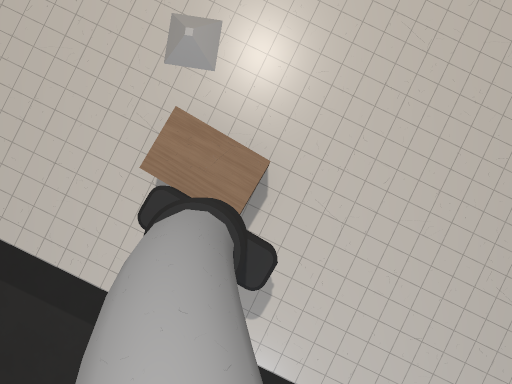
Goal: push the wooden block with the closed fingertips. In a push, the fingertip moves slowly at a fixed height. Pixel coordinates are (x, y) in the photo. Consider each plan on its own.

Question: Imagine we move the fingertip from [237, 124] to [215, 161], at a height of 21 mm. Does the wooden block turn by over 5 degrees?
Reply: No

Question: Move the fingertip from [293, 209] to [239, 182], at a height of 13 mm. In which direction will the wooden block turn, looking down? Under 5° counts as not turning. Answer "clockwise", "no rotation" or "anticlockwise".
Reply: no rotation

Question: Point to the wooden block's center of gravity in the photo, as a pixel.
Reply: [209, 167]
